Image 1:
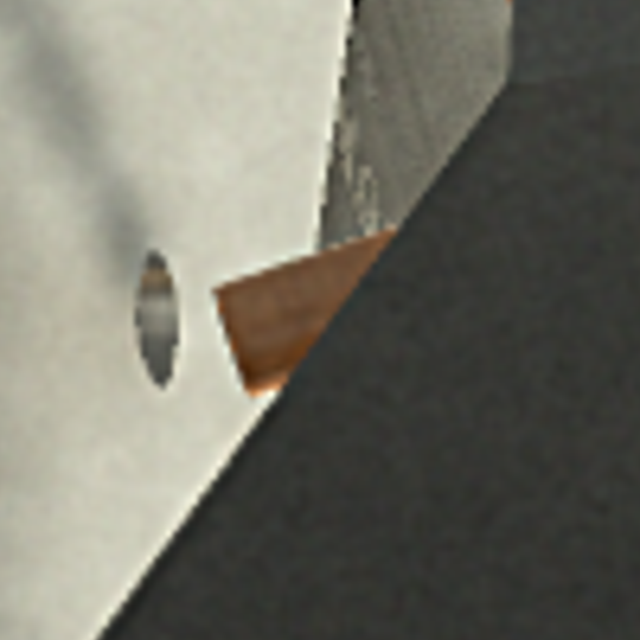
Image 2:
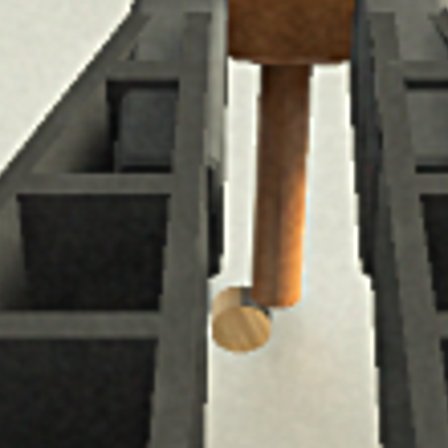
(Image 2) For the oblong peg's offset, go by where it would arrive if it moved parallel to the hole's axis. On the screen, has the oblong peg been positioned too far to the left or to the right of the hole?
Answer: It has been positioned too far to the right.
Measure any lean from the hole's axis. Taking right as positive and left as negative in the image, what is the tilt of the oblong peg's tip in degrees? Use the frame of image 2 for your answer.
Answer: -2°
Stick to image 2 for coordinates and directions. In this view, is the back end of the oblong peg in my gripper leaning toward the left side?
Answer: No
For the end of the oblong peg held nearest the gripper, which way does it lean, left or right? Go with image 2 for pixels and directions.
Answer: right
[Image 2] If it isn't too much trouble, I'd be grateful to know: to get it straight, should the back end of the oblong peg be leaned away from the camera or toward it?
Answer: Toward
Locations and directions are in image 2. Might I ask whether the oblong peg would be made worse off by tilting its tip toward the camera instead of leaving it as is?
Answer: Yes
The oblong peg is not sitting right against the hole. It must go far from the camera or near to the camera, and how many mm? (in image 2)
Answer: Near to the camera, by 1 mm.
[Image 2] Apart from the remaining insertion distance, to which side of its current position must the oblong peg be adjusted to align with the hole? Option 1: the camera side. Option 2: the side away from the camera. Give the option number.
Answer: 1
